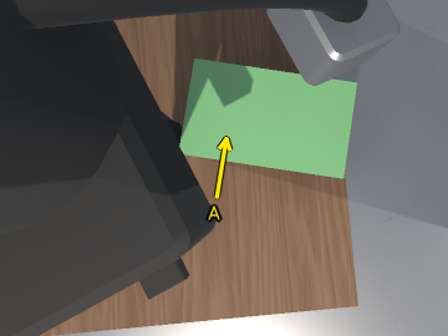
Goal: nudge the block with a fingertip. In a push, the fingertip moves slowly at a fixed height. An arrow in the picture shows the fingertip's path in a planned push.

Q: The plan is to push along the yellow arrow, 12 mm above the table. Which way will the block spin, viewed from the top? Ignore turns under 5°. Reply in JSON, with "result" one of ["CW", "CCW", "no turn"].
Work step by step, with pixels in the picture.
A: The push goes from (217, 196) to (226, 138).
In the picture, it goes mostly up.
The center of mass is at (271, 123).
The push's line passes left of the center of mass.
Pushing up, left of the center of mass, turns it clockwise.
Answer: {"result": "CW"}
